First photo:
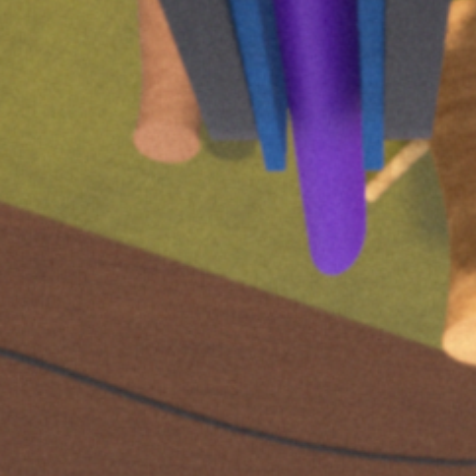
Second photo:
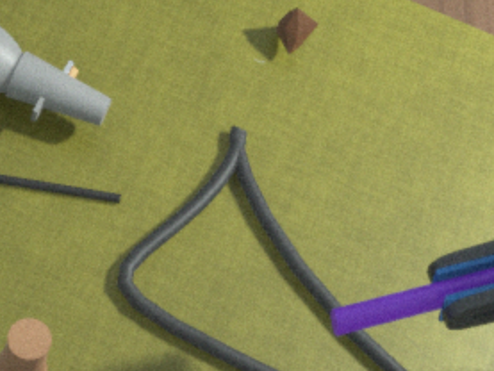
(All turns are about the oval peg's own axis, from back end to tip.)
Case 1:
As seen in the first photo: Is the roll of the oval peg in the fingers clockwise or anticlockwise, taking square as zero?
clockwise

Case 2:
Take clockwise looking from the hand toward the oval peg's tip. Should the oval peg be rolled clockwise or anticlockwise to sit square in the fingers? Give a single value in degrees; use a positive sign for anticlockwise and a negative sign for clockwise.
11

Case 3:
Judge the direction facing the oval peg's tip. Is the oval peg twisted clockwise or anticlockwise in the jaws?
anticlockwise
